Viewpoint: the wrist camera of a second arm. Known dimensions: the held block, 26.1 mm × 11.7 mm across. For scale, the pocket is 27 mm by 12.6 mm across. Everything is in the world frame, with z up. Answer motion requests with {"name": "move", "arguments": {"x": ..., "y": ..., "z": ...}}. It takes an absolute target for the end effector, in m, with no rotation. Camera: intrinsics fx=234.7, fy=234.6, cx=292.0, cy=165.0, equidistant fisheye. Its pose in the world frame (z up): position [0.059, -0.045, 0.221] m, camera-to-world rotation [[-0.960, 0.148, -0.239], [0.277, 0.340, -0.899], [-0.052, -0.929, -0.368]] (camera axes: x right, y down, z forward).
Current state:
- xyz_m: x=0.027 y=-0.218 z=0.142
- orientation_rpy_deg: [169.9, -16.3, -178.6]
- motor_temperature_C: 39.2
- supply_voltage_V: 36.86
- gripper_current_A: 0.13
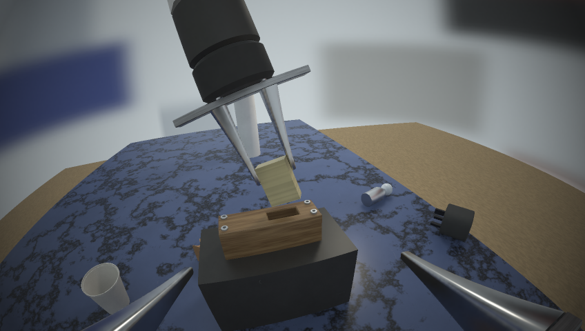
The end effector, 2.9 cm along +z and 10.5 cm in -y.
{"name": "move", "arguments": {"x": 0.027, "y": -0.323, "z": 0.171}}
